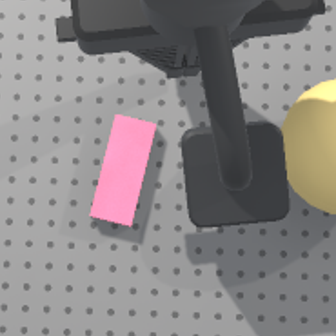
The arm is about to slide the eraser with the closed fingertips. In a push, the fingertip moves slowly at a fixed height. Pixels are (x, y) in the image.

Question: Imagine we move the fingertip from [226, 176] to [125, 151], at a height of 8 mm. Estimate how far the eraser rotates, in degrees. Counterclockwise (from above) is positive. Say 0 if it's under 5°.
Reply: 37
